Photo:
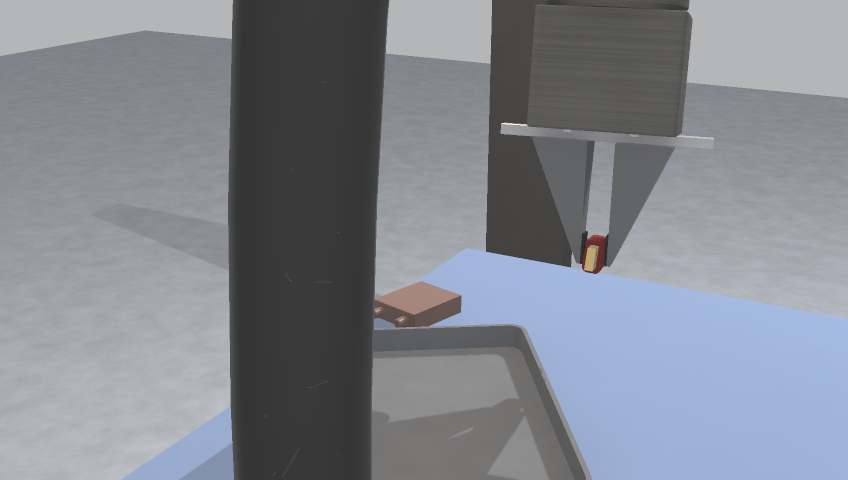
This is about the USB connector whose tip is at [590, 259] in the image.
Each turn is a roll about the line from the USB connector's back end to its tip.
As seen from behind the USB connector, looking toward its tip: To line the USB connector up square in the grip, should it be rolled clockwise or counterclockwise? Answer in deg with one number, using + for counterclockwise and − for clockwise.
-4
